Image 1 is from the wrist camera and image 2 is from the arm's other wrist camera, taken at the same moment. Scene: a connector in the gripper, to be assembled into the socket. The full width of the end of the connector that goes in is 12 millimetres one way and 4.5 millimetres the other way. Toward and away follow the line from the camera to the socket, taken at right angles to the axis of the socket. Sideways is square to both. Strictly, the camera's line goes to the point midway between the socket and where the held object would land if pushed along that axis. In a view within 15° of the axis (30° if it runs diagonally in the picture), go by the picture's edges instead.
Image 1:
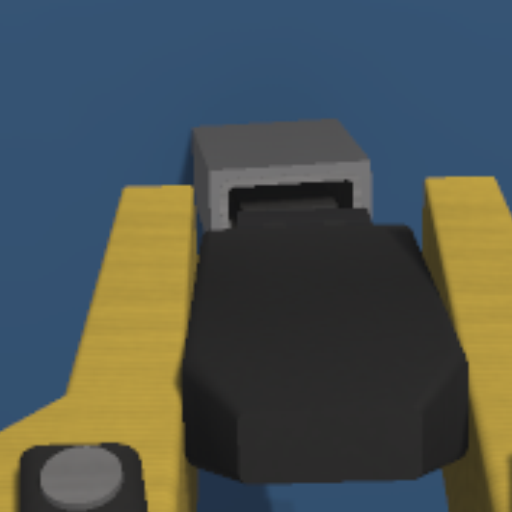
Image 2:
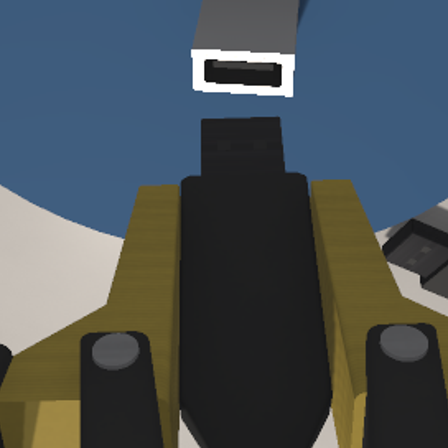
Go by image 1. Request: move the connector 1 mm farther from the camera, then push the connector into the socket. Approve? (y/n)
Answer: No. Tilt the connector's rear end 5 degrees right and 7 degrees farther from the camera, pivoting on its tip. Then make that move, and slide it straight in.

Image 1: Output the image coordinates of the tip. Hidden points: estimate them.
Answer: [303, 232]

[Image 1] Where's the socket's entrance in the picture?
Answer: [291, 207]

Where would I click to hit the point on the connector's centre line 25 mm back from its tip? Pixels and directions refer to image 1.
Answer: [313, 314]

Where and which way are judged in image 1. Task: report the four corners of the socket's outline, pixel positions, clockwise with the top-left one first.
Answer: [228, 187], [353, 179], [353, 227], [229, 236]

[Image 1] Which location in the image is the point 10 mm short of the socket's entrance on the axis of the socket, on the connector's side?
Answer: [308, 239]

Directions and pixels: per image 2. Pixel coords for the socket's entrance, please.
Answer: [242, 73]

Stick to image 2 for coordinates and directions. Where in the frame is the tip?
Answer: [240, 126]

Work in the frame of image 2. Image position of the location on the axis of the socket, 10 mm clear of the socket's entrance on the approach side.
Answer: [236, 115]

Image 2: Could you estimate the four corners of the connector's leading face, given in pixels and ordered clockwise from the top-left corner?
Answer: [200, 117], [280, 115], [279, 135], [201, 137]

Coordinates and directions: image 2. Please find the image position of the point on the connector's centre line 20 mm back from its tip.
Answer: [246, 235]

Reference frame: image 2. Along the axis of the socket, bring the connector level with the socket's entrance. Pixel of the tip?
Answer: [247, 78]

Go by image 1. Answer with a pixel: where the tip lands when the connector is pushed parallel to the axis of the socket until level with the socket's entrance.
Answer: [284, 197]

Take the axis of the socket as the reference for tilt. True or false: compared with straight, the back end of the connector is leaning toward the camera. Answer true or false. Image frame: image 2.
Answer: false
